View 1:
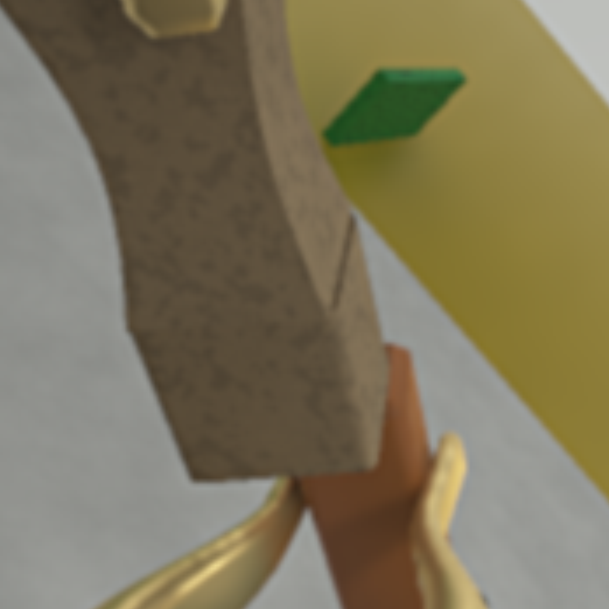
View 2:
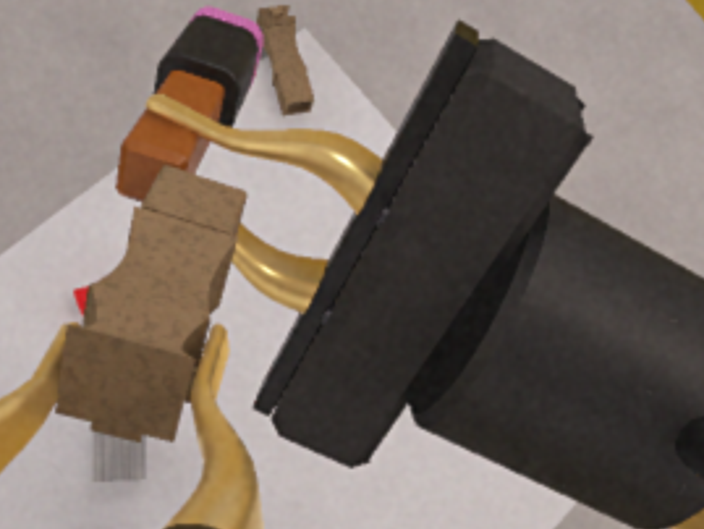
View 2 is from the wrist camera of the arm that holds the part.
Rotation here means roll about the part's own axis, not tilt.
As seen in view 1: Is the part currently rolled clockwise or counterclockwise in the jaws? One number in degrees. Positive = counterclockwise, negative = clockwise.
-19
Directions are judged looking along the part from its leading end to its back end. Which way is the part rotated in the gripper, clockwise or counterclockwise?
counterclockwise
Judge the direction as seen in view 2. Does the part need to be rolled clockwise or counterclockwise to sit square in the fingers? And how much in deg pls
19 degrees counterclockwise
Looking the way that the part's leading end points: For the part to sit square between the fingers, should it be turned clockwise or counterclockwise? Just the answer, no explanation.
counterclockwise
